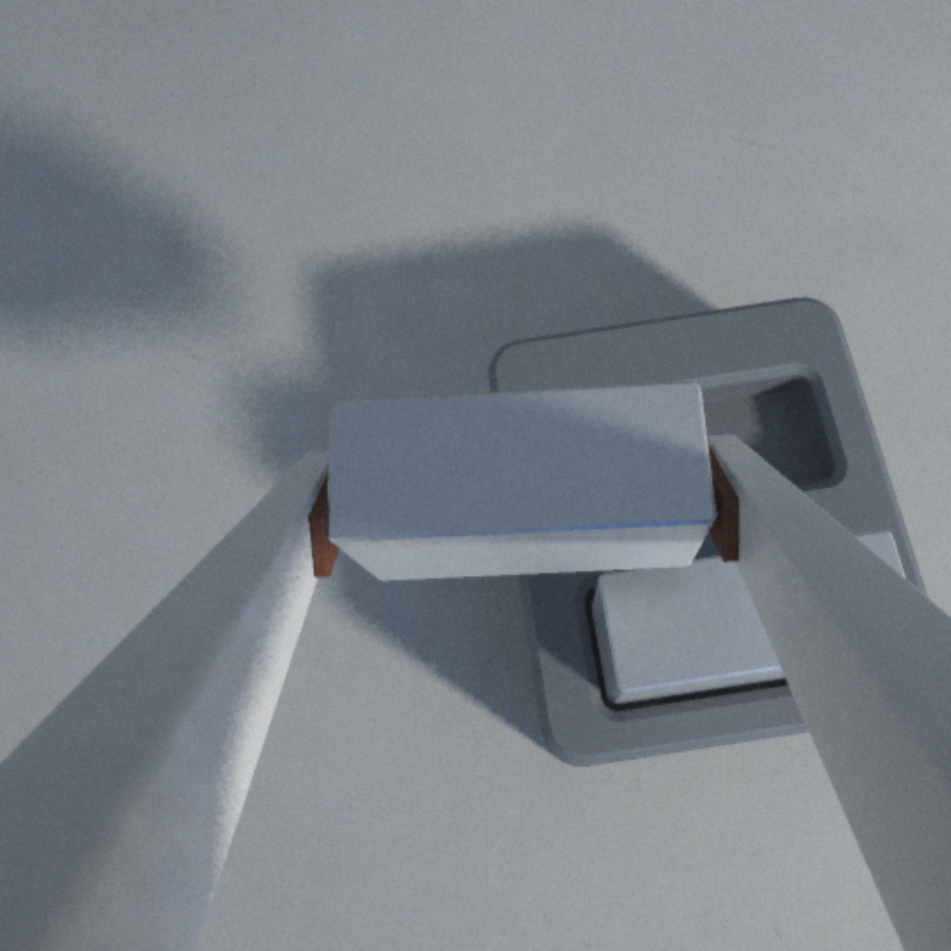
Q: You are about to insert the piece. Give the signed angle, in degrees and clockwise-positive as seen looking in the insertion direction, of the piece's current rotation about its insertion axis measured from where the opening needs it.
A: +6°

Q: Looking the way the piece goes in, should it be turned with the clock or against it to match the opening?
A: Against it

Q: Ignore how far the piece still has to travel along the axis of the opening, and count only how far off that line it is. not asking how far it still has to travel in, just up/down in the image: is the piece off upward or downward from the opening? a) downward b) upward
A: a

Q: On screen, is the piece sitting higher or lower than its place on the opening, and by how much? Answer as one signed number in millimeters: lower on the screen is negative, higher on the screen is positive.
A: -22.9 mm

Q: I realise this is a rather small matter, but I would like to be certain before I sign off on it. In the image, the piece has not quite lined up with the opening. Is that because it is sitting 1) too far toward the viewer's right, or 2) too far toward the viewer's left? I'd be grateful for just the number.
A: 2

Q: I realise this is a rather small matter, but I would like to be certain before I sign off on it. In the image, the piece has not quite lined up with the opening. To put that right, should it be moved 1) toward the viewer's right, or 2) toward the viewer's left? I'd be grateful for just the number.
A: 1

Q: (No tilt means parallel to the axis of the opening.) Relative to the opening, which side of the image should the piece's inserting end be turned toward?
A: Left

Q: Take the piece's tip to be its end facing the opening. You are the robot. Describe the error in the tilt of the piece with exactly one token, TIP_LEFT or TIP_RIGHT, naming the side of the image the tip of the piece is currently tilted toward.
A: TIP_RIGHT

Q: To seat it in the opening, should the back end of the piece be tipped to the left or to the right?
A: right
